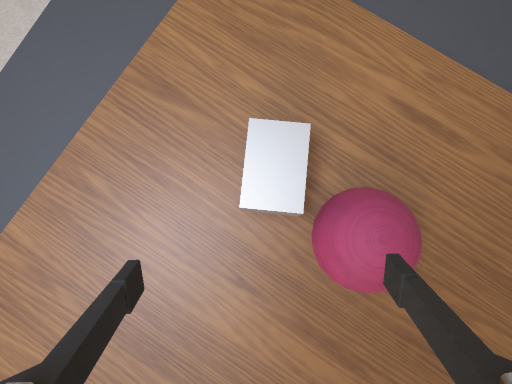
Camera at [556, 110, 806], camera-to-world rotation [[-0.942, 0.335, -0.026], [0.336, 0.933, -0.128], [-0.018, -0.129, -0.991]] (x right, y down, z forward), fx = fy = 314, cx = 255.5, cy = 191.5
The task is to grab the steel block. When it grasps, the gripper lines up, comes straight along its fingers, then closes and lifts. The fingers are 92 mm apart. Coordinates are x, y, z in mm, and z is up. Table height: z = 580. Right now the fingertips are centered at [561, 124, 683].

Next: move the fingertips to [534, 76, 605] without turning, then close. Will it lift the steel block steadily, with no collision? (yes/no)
yes

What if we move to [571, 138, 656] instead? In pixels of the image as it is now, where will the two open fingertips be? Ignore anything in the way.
[151, 303] and [351, 299]

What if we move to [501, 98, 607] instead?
[265, 187] and [409, 183]
